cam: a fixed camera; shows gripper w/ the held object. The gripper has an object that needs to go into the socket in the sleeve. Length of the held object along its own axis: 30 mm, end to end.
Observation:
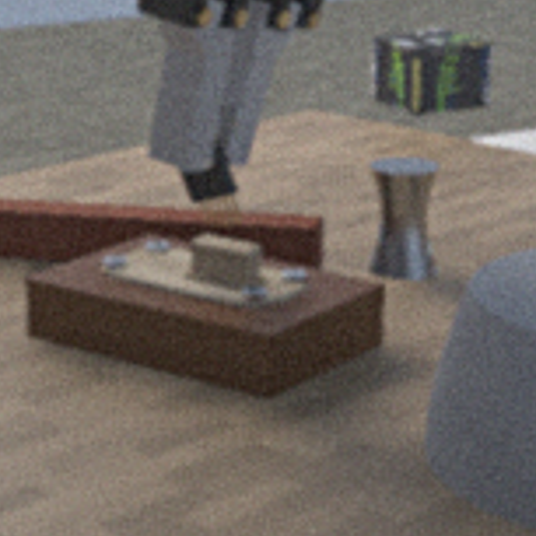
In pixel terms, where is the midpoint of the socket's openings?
(225, 243)

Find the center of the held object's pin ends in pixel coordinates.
(226, 224)

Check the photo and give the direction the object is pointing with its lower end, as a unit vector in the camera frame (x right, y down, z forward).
[0.36, 0.91, 0.21]

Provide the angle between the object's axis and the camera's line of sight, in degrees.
77

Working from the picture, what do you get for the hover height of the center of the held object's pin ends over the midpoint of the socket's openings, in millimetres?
5.5

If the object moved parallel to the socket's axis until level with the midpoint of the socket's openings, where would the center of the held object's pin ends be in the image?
(226, 245)

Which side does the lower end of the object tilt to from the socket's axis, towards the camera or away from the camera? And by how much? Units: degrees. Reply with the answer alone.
2° towards

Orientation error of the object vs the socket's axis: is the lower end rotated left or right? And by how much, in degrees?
21° right

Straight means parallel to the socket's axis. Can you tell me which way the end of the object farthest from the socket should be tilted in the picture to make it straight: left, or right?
Right

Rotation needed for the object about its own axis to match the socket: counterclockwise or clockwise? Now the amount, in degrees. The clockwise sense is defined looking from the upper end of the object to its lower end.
Hard to tell from this view: somewhere between 12° clockwise and 27° counterclockwise. A closer look or another angle would help.

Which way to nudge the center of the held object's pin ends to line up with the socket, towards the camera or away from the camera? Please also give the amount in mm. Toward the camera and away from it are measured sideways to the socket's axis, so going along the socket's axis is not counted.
Unclear from this view: probably between 5.0 mm towards and 9.0 mm away. I'd look again from closer, or from another side.

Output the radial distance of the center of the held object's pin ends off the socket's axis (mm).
1.7
